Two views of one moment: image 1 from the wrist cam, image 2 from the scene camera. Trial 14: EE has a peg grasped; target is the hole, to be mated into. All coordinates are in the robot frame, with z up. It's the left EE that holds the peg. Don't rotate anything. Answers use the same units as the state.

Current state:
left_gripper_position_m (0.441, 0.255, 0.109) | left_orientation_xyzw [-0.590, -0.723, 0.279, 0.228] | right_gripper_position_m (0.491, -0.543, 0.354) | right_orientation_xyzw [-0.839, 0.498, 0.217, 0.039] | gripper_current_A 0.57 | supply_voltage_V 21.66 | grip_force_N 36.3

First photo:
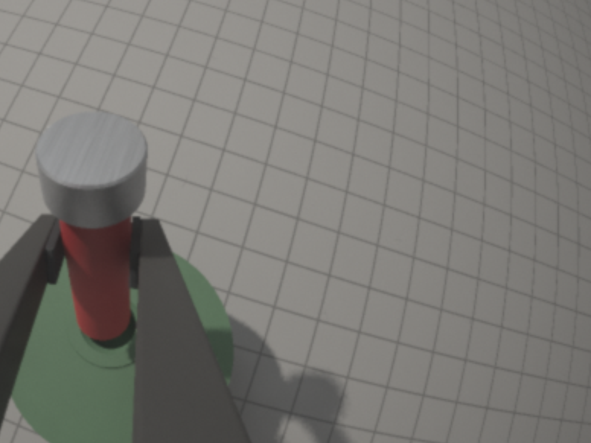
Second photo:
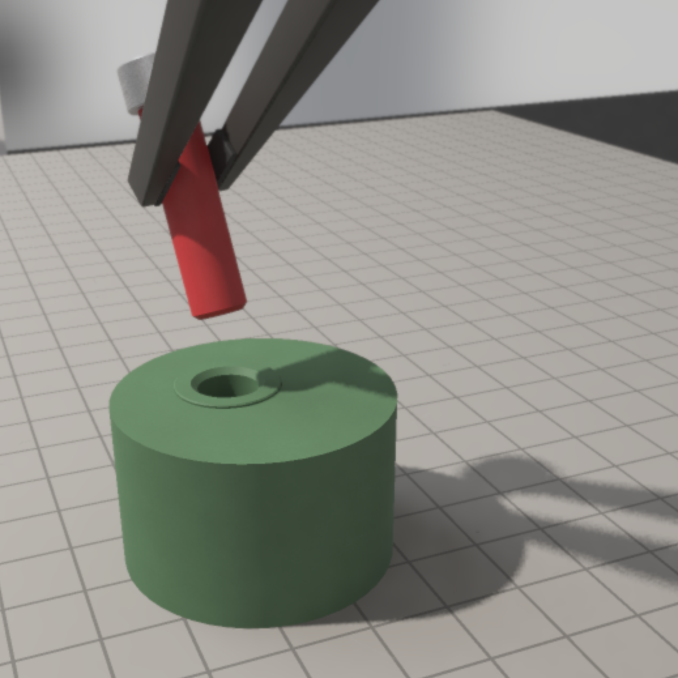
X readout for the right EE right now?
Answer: 0.491
